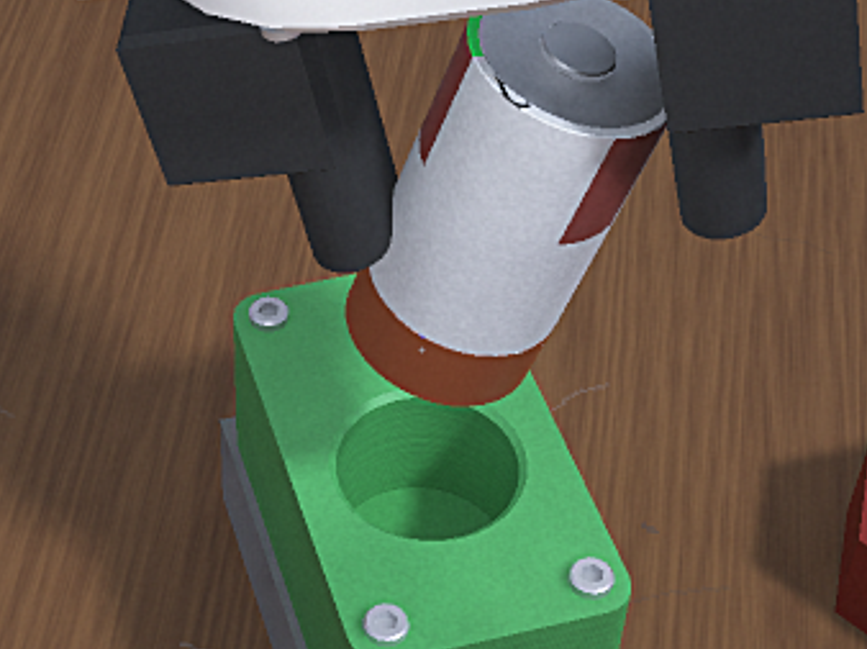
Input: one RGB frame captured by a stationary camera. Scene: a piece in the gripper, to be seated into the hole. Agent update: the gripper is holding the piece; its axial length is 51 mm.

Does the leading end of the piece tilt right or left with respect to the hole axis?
left
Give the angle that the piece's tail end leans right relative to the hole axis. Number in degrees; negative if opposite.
15
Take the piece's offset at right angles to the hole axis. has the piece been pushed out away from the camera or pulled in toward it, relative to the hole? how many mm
pulled in toward the camera, 6.0 mm
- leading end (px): [438, 330]
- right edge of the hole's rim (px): [520, 469]
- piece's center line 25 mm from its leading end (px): [502, 203]
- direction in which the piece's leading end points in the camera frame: [-0.22, 0.62, 0.75]
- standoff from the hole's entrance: 35.1 mm
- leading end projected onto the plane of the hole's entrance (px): [425, 493]
